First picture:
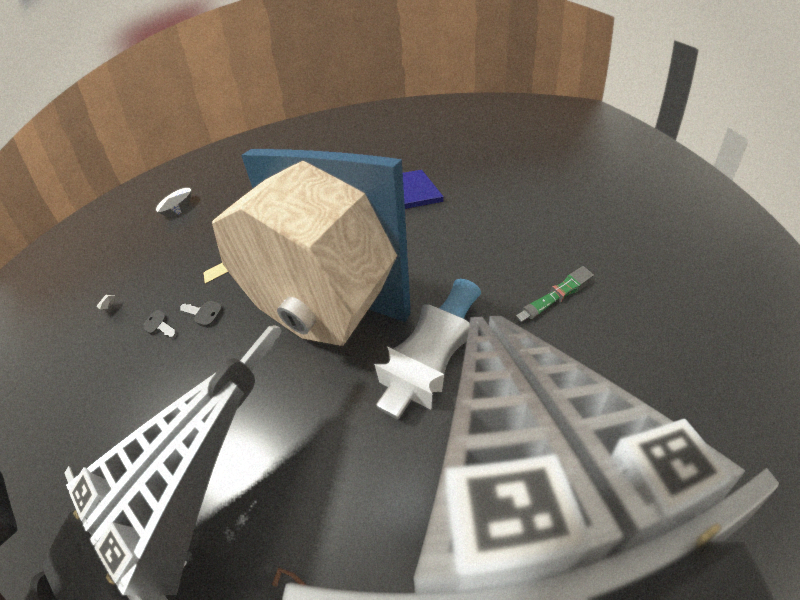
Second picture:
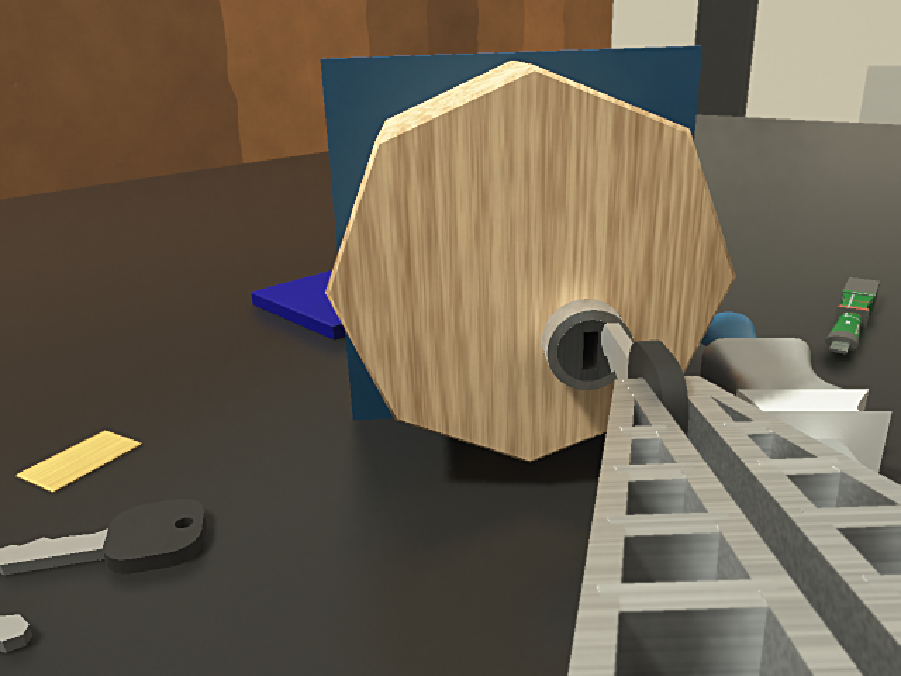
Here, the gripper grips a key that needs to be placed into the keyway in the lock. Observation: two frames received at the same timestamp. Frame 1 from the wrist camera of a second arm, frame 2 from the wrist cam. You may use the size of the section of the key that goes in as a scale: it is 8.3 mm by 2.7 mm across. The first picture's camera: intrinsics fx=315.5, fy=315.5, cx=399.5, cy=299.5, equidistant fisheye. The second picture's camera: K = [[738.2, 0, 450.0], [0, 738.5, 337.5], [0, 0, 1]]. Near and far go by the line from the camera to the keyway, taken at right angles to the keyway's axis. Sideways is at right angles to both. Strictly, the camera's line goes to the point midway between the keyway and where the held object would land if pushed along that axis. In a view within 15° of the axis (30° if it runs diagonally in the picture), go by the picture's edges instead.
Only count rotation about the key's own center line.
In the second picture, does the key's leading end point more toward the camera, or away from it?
Away
